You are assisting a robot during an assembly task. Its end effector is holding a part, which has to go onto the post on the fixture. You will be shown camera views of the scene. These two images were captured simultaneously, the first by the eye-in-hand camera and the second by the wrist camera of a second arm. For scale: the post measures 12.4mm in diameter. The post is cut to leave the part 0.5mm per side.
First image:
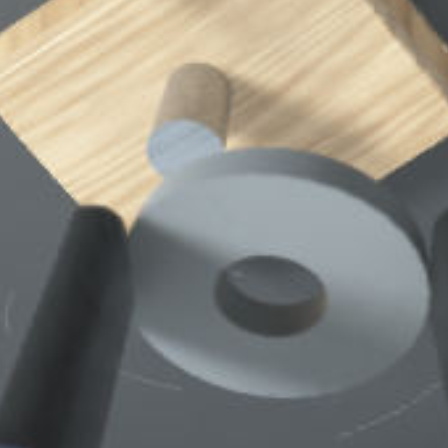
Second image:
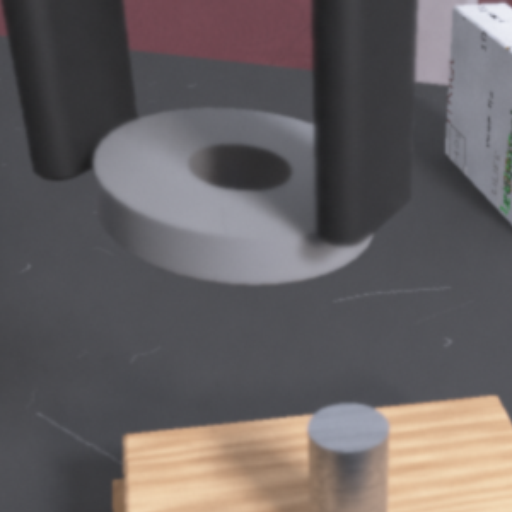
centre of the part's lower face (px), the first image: (277, 265)
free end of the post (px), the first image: (185, 153)
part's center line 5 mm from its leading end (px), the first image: (272, 290)
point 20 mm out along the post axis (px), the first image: (169, 222)
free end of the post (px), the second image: (348, 426)
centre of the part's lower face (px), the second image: (239, 212)
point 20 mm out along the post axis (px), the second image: (347, 311)
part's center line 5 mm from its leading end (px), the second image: (240, 178)
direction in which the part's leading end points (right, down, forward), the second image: [-0.15, 0.75, 0.65]
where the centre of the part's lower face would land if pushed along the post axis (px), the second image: (254, 410)
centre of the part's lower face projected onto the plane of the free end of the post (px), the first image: (279, 141)
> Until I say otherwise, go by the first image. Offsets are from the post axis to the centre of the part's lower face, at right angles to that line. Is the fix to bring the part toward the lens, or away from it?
Away from the lens, 4.3 mm.
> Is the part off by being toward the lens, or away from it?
Toward the lens, 4.3 mm.
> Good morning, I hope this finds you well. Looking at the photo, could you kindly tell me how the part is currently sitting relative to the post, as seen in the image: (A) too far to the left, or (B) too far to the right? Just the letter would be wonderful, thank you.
B
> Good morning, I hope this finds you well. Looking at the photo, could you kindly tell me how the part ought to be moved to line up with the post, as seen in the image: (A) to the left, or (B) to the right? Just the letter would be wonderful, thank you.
A
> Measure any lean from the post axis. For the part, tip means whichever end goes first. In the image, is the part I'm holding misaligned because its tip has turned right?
Yes
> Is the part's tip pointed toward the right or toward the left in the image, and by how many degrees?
Toward the right, 6.4°
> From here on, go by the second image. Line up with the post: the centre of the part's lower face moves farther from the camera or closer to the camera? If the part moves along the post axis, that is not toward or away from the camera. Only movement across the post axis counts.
closer
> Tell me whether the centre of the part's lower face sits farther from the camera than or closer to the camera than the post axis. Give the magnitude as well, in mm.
farther, 5.0 mm
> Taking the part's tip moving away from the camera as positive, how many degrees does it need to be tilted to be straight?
-3.4°
